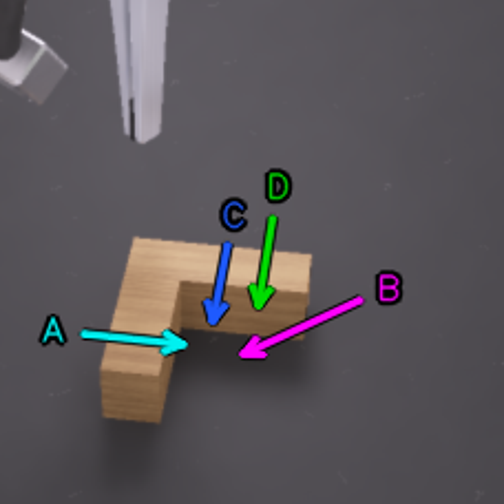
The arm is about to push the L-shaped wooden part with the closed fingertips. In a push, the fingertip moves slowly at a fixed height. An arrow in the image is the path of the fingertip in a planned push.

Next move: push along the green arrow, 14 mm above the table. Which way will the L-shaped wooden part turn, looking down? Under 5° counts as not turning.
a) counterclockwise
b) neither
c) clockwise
c
